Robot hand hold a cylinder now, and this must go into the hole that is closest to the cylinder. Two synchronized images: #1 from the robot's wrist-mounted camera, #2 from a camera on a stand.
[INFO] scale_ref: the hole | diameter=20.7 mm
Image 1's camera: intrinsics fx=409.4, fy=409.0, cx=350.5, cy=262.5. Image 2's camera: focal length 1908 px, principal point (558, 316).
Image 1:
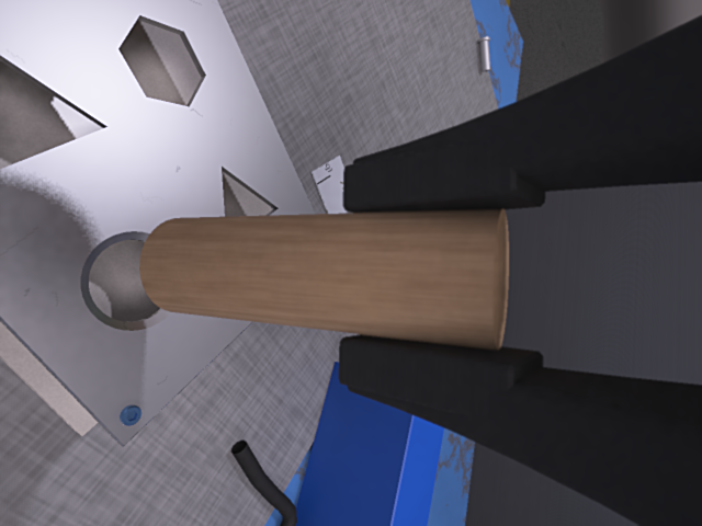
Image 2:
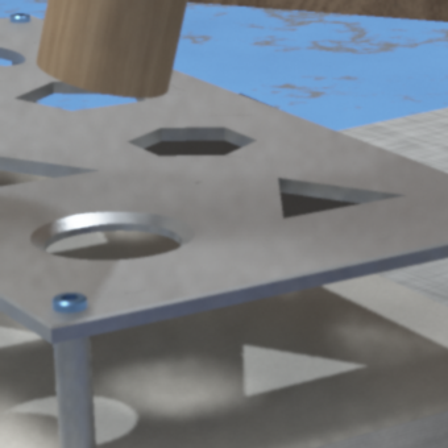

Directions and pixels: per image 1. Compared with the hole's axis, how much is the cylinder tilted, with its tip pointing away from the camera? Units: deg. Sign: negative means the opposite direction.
-14

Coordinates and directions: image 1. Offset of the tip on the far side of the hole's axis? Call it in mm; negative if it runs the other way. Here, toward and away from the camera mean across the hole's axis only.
-1.2

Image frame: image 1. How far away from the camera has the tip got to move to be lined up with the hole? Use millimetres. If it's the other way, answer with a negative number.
1.2

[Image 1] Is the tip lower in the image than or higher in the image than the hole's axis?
Higher
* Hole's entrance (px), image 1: (137, 280)
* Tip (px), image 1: (182, 265)
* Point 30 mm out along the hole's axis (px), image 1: (201, 285)
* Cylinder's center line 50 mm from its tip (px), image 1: (411, 275)
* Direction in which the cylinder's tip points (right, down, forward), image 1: [-0.90, -0.03, 0.44]
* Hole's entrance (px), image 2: (113, 235)
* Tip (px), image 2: (102, 75)
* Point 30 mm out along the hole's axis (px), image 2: (103, 42)
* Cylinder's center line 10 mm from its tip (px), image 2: (115, 11)
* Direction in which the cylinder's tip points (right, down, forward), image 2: [-0.27, 0.90, 0.33]
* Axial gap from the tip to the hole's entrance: 24.1 mm
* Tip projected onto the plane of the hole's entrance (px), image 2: (110, 227)
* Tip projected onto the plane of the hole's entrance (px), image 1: (133, 264)
